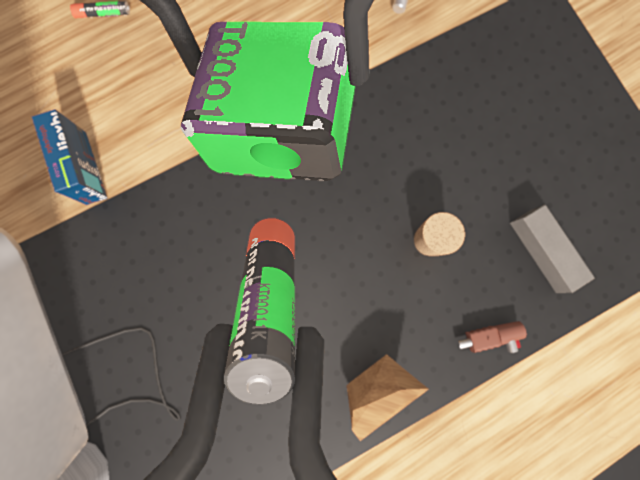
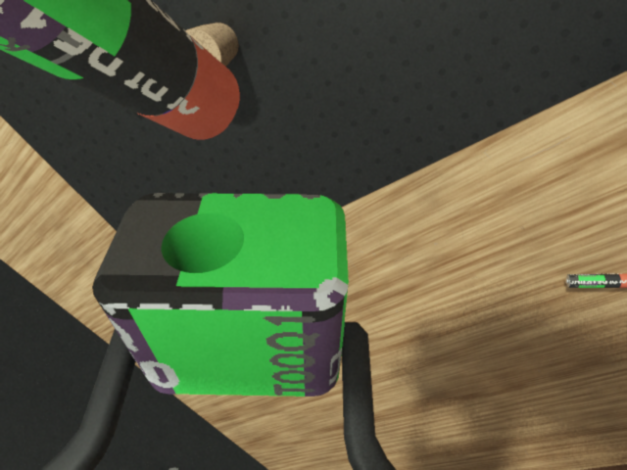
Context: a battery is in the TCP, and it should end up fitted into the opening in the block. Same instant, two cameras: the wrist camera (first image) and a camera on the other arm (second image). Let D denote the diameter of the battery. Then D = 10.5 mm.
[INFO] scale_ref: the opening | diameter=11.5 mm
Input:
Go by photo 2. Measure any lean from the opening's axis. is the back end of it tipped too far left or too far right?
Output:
left
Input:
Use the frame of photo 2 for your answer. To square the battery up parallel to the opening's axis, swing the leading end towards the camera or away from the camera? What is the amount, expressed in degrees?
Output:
towards, 36 deg
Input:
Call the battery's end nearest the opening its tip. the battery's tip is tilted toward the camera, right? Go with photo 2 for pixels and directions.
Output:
no
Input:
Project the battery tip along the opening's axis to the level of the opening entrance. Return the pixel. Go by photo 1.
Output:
(283, 180)
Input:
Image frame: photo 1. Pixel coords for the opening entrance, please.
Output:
(275, 156)
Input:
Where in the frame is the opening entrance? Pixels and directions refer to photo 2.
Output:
(203, 241)
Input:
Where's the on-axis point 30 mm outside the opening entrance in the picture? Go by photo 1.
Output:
(247, 288)
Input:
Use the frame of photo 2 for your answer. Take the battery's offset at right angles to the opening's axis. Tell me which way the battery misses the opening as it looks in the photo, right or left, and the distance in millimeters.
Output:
Right, 4.5 millimeters
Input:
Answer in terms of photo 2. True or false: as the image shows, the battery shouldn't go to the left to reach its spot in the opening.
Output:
False
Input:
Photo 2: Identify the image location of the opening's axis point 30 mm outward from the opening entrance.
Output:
(139, 12)
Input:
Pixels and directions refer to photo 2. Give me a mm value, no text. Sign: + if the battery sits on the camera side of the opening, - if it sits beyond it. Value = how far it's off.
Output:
-10.8
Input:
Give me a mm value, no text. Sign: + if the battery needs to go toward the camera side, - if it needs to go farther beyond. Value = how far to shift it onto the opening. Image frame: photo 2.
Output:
10.8
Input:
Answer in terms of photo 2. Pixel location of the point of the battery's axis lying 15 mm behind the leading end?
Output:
(127, 50)
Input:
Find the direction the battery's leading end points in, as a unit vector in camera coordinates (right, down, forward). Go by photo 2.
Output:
[0.28, 0.04, 0.96]
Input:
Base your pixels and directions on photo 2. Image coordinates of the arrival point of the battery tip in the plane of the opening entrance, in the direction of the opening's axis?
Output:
(222, 187)
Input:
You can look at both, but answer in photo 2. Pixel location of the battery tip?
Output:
(204, 101)
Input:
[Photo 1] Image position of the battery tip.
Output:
(272, 237)
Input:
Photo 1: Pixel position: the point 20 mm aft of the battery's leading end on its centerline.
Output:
(267, 287)
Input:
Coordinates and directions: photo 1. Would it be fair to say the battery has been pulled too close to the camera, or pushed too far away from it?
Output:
pushed
